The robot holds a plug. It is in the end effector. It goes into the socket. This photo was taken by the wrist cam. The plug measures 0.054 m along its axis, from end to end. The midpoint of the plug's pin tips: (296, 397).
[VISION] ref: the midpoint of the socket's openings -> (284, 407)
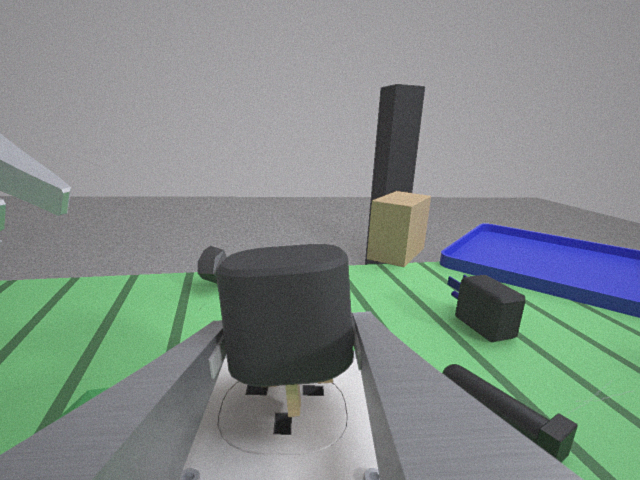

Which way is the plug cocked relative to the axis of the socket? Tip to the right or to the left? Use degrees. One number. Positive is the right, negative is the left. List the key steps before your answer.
Tip at (296, 397)
50 mm back along its center line: (284, 267)
If it were straight, that would be at (300, 272)
The difference has a component of 16.6 px to the left
At about 2.95 px/mm, that's 16.6 / 2.95 = 5.6 mm
Its tail end leans asin(5.6 / 50) = 6° that way, so its tip points to the right
So: 6
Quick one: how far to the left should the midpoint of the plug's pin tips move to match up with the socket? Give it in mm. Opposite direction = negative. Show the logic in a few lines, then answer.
Tip at (296, 397), socket at (284, 407)
Gap along the axis ≈ 3.0 mm
Pushed straight in, it lands at (296, 404)
Its miss has a component of 11.9 px to the right
Scale that way ≈ 2.7 px/mm
Offset = 11.9 / 2.7 = 4.4 mm
So: 4.4
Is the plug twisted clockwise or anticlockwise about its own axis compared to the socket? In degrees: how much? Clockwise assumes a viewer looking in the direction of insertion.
2° clockwise
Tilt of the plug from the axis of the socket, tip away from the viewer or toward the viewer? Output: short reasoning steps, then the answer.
Tip at (296, 397)
50 mm back along its center line: (284, 267)
If it were straight, that would be at (300, 272)
The difference has a component of 6.7 px away from the viewer
At about 1.1 px/mm, that's 6.7 / 1.1 = 6.1 mm
Its tail end leans asin(6.1 / 50) = 7° that way, so its tip points toward the viewer
So: toward
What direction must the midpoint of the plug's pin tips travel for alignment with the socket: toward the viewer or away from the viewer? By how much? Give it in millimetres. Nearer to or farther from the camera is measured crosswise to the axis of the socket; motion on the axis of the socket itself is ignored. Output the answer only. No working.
1.7 mm toward
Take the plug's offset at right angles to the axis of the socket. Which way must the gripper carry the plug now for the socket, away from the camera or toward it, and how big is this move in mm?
Toward the camera, 1.7 mm.
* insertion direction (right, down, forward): [-0.05, 0.95, 0.30]
